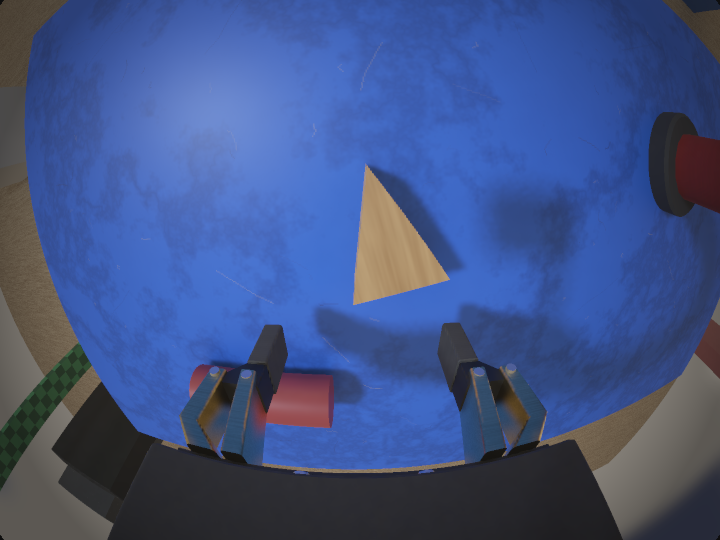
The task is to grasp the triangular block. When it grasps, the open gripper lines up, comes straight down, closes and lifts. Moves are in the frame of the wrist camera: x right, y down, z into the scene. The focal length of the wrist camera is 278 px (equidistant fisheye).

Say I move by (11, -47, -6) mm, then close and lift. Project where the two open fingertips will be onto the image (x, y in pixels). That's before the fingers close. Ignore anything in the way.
(302, 248) and (465, 247)

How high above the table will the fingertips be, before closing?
20 mm

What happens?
It's held firmly, and lifts cleanly.
